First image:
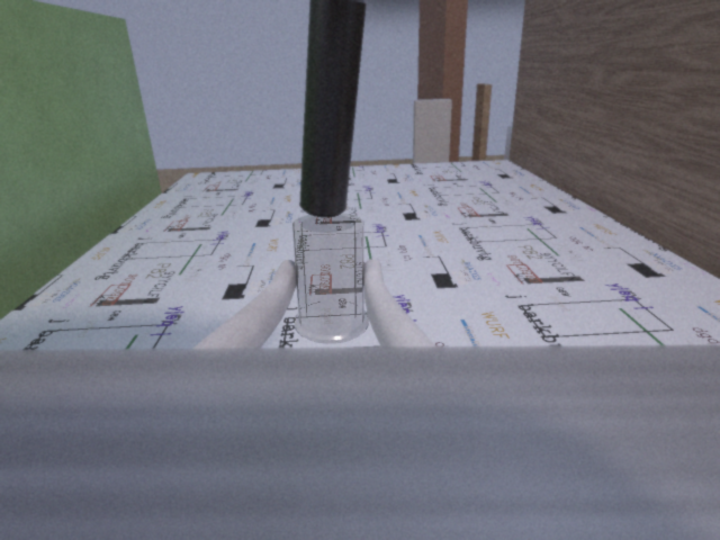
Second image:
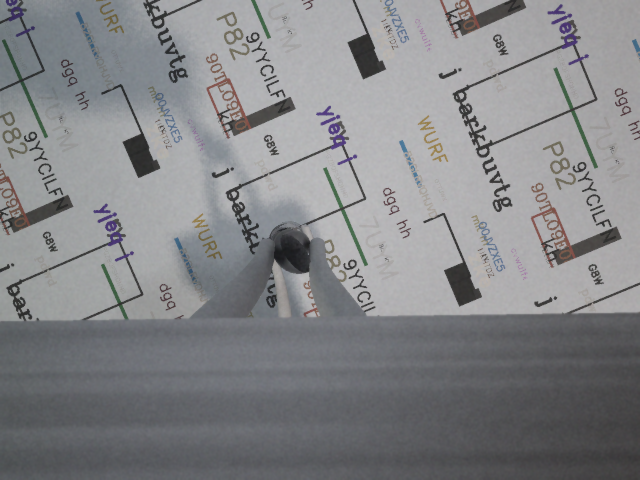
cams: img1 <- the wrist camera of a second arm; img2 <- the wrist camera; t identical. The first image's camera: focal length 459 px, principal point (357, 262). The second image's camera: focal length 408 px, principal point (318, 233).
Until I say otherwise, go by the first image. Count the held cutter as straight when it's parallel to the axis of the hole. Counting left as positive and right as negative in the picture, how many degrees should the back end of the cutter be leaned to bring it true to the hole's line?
6°
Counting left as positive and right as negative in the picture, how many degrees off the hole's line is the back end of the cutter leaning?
-6°
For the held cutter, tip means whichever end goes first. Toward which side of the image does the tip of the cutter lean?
Left
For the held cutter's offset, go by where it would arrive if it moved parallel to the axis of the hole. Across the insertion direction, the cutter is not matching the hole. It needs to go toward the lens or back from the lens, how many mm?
Toward the lens, 2 mm.
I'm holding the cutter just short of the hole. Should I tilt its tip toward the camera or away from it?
Toward the camera.
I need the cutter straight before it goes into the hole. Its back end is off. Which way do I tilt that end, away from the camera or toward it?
Away from the camera.
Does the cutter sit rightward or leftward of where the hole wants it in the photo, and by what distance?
Leftward, 1 mm
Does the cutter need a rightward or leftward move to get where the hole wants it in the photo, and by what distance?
Rightward, 1 mm
